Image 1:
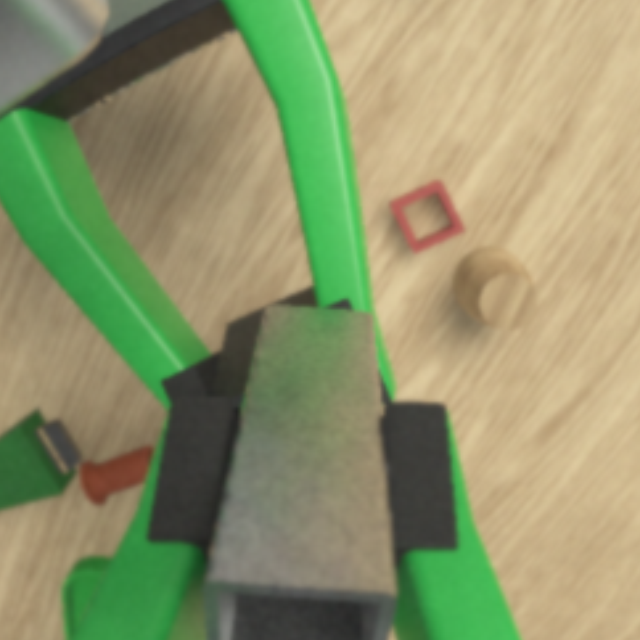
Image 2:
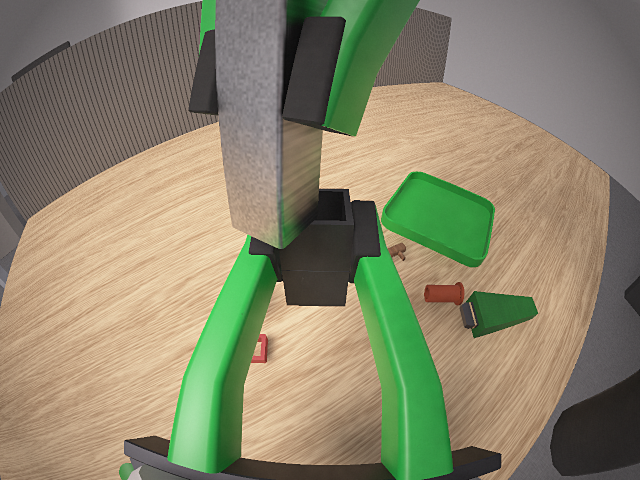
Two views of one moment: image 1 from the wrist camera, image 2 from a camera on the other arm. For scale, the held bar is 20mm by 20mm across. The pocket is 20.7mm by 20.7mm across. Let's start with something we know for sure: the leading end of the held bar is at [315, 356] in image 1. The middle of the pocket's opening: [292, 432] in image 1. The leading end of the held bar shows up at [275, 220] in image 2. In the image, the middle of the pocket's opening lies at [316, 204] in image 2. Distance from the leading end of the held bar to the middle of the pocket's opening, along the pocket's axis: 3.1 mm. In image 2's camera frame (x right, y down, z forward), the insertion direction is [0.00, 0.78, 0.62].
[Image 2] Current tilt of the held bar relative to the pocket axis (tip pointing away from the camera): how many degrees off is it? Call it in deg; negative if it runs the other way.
1
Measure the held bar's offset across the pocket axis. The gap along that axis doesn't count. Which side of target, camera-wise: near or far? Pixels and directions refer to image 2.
Near.
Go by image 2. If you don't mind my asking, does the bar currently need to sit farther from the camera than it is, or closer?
farther
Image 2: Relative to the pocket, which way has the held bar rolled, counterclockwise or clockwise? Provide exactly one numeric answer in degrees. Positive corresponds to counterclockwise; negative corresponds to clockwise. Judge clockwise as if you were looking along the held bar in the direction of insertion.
-28
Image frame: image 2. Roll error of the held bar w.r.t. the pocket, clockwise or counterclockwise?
clockwise
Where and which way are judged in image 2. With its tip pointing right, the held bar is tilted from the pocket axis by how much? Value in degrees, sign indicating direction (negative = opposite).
-3
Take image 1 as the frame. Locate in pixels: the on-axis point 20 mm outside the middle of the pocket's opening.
[292, 491]
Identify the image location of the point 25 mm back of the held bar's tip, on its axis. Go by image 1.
[310, 428]
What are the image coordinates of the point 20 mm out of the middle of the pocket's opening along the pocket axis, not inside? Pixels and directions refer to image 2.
[315, 151]
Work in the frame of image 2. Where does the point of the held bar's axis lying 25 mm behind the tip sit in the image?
[272, 143]
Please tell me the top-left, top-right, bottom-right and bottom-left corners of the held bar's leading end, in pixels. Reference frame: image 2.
[230, 226], [269, 198], [318, 215], [282, 250]
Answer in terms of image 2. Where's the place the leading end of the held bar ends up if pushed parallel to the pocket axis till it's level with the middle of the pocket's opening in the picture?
[276, 228]
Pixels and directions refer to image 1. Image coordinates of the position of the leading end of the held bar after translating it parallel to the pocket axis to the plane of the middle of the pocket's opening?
[315, 349]
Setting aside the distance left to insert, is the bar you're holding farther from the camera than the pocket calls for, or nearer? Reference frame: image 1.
Nearer
